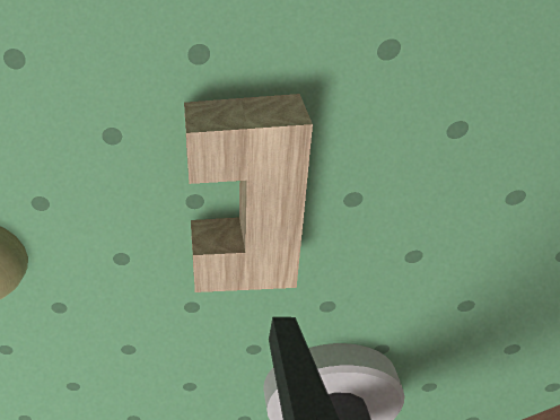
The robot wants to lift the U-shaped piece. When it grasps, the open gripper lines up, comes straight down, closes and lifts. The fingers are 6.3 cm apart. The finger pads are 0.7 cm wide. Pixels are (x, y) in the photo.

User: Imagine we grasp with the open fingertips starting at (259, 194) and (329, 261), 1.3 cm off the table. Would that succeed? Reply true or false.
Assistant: false
